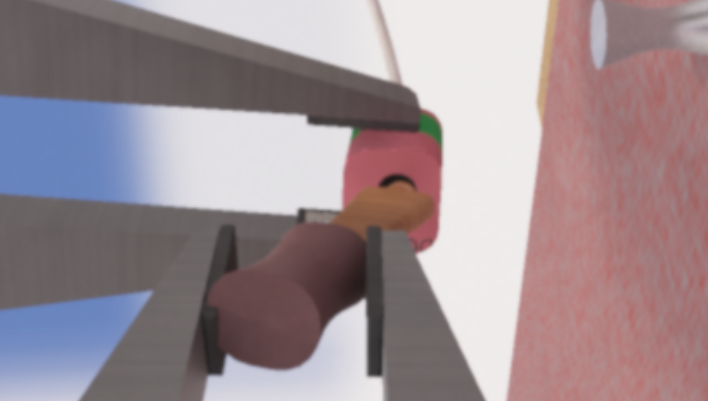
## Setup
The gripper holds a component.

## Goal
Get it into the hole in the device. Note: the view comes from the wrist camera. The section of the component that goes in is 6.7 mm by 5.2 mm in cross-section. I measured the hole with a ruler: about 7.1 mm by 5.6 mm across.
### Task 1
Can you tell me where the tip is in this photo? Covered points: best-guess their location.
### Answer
(403, 197)
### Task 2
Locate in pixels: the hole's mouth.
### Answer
(397, 191)
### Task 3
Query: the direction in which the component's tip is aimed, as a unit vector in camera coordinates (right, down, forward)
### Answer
[0.33, -0.33, 0.89]
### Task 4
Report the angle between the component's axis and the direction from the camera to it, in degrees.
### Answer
20°
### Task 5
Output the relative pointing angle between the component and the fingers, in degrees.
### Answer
24°
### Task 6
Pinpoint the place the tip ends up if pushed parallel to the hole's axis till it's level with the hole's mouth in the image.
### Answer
(403, 193)
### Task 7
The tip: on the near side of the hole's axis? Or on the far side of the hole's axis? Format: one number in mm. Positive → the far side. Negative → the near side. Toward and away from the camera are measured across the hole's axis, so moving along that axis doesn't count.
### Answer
0.3
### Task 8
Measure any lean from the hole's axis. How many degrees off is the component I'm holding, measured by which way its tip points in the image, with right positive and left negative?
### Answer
14°
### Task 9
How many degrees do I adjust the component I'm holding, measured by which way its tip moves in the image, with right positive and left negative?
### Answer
-14°
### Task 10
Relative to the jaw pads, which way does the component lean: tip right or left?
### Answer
right
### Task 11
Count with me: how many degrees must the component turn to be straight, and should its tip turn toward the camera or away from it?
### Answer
11 degrees, toward the camera.
